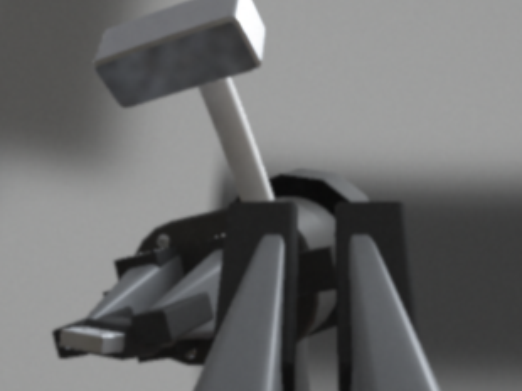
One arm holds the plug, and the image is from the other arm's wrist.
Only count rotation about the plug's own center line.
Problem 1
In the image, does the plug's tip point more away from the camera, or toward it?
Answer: Toward

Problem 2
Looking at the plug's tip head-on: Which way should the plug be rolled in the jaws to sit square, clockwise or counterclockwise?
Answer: Counterclockwise

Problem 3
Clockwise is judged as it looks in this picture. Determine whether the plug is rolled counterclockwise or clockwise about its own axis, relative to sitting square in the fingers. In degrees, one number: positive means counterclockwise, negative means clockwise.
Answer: -17
